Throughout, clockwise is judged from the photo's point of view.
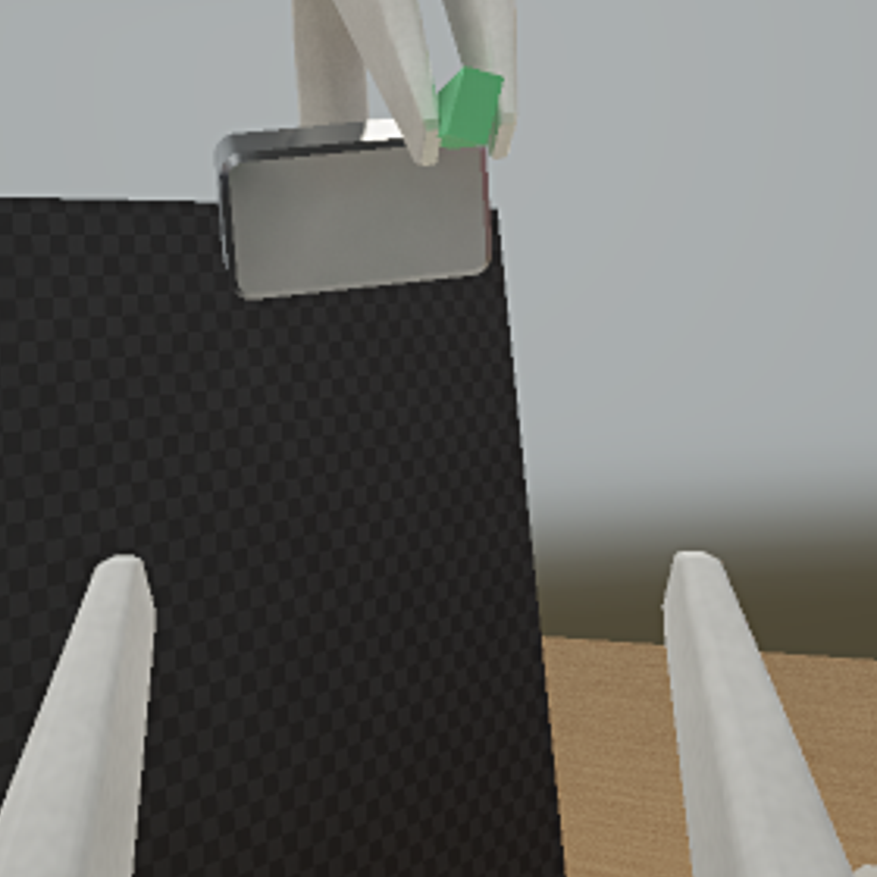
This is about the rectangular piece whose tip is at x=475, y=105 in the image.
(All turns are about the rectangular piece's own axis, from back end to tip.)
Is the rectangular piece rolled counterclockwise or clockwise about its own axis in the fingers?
Clockwise
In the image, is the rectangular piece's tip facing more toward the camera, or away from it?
Toward
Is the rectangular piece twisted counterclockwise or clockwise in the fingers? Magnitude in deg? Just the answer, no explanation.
Clockwise, 20°
